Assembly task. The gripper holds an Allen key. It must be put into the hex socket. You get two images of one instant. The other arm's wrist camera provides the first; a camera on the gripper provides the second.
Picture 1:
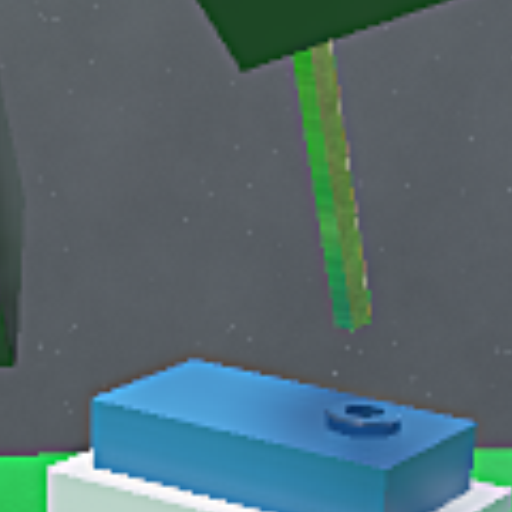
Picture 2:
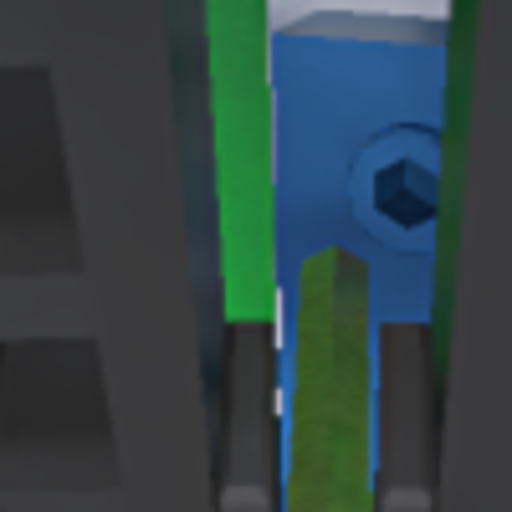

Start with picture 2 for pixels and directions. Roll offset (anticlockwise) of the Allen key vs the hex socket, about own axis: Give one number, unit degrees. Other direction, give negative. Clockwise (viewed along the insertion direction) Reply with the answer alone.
-1

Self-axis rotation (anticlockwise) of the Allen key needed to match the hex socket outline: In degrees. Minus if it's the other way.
1

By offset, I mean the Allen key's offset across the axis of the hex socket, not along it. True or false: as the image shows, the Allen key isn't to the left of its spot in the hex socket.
False

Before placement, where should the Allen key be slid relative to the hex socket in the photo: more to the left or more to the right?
It should be slid more to the right.

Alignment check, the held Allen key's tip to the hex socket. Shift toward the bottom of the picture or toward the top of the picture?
Up

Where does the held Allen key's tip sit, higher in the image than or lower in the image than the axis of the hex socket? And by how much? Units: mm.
Lower, 3.1 mm

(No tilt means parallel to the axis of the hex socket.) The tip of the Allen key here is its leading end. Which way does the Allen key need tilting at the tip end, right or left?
Right

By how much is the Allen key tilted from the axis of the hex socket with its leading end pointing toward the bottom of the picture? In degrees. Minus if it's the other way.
-1
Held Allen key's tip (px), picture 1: (353, 320)
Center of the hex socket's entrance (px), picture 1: (364, 411)
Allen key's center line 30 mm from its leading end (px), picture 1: (319, 95)
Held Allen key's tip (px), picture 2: (334, 277)
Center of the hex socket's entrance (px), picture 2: (407, 193)
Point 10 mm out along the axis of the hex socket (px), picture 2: (356, 233)
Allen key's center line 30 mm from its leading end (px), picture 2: (330, 466)
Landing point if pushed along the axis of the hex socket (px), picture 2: (389, 232)
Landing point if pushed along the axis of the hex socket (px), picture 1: (348, 404)
